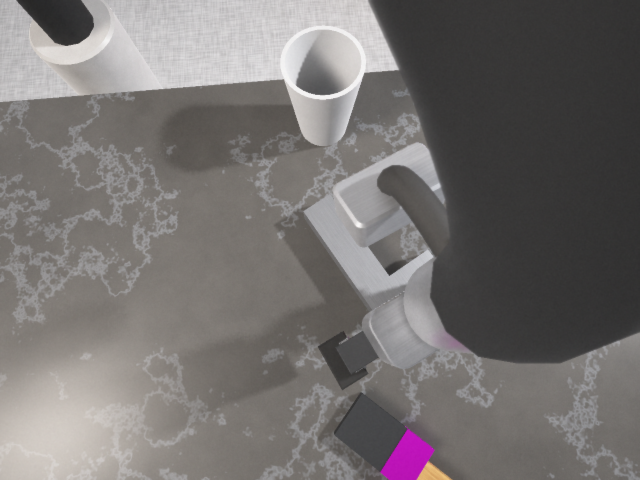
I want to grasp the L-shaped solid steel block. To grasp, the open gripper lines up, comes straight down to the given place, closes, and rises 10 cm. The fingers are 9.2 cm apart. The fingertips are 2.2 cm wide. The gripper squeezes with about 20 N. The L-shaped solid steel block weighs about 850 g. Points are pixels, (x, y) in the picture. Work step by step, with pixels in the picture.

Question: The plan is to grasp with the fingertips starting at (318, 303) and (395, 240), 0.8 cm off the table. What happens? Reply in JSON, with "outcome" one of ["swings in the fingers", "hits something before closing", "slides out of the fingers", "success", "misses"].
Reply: Way in: clear.
The fingers overlap it by 1.5 cm from their tips.
Width at the pads: 2.9 cm
Once gripped, the pads press on it head-on.
Weight: about 850 g
Center of mass: (369, 263), 0.9 cm horizontally from the middle of where it's gripped
The pads can hold that.
Answer: {"outcome": "success"}
